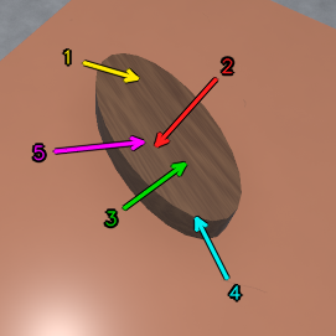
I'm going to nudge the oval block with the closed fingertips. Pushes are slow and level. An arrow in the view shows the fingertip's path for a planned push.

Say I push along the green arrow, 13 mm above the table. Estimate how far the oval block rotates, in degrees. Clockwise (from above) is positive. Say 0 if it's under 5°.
-31
